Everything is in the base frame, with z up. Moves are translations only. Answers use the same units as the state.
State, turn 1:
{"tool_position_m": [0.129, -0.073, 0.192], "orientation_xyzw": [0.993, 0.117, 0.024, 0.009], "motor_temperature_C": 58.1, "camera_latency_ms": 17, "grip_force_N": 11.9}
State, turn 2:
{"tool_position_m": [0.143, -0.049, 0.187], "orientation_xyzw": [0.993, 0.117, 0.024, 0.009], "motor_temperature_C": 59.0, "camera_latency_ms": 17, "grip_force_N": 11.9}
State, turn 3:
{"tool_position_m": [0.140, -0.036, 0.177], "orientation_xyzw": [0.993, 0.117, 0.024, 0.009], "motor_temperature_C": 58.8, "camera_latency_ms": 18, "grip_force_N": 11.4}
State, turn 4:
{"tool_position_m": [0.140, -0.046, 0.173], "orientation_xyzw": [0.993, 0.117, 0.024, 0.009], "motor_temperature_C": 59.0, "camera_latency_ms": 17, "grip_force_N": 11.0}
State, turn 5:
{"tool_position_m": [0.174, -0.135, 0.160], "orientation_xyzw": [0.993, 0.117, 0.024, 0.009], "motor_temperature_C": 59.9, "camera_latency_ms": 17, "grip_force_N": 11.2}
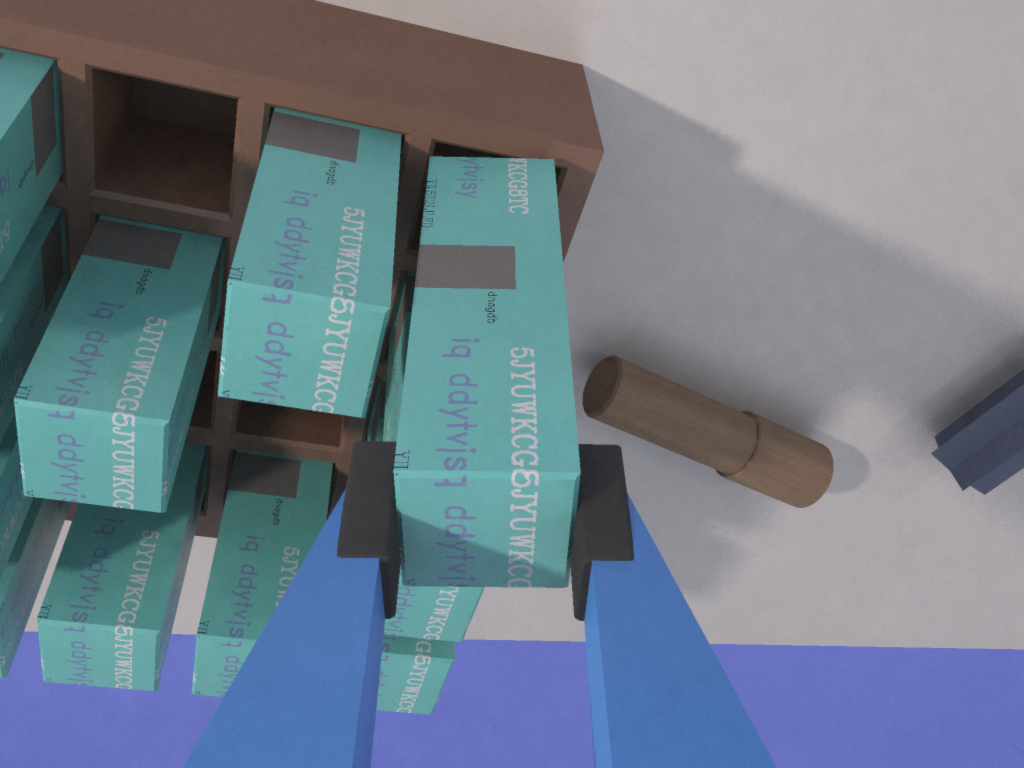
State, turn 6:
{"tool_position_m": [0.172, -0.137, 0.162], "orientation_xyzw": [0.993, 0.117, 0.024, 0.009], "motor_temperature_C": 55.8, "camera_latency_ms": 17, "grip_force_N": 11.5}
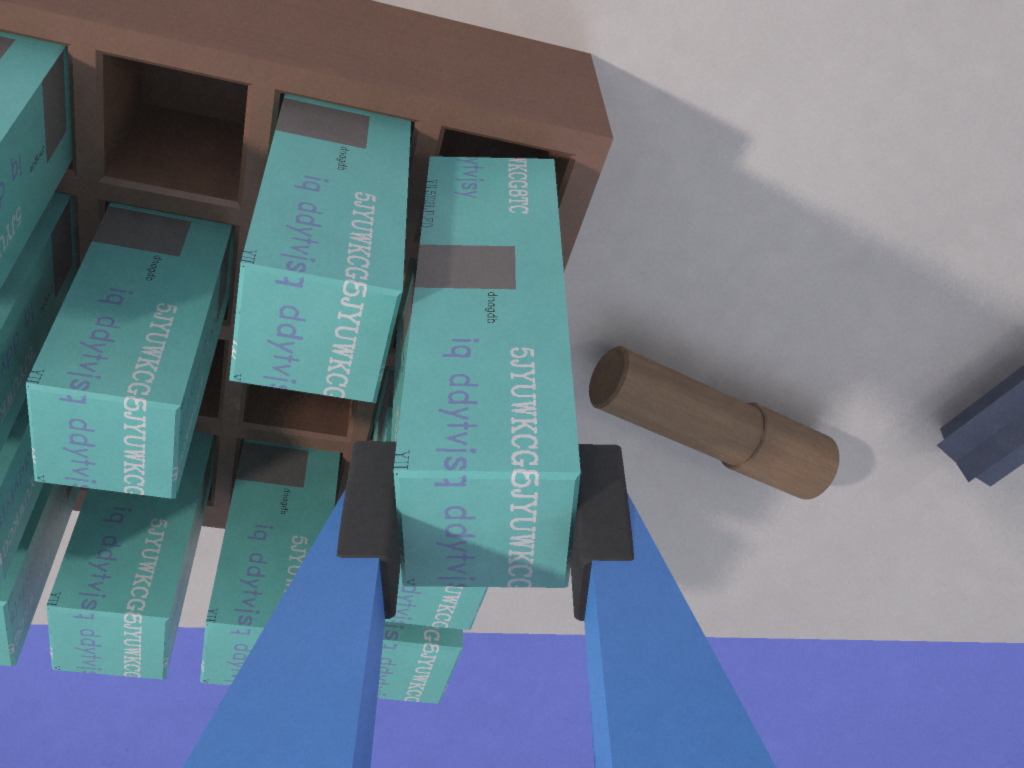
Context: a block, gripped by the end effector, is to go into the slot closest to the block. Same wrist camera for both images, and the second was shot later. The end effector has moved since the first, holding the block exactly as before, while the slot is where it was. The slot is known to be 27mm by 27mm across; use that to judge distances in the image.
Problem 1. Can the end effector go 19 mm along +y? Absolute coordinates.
[0.172, -0.118, 0.162]
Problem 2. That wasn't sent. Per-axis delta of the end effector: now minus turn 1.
[0.043, -0.064, -0.030]
